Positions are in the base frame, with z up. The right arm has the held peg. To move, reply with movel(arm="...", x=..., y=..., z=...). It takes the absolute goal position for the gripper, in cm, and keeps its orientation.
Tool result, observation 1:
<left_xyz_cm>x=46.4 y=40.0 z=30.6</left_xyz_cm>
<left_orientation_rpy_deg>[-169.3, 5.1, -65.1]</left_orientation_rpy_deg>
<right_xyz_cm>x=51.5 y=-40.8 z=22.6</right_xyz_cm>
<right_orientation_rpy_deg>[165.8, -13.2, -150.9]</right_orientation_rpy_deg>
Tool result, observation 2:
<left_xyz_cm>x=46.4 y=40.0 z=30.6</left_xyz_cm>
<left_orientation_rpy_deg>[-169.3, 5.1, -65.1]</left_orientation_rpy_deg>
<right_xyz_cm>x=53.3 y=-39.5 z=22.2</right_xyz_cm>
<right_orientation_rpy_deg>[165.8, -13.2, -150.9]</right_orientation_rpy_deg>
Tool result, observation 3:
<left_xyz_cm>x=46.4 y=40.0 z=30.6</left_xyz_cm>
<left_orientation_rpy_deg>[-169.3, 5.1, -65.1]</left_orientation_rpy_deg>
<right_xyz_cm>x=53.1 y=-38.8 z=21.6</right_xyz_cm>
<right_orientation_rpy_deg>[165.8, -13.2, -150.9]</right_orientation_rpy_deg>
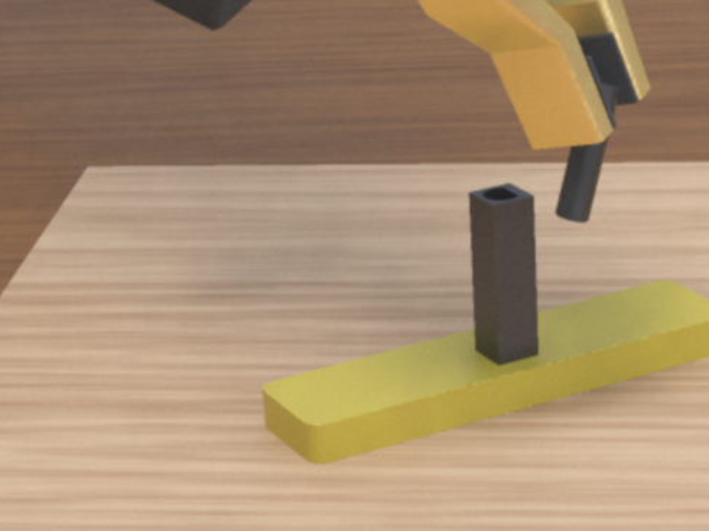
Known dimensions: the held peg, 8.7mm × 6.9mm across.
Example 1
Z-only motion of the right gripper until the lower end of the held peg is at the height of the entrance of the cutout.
movel(arm="right", x=53.1, y=-38.8, z=21.2)
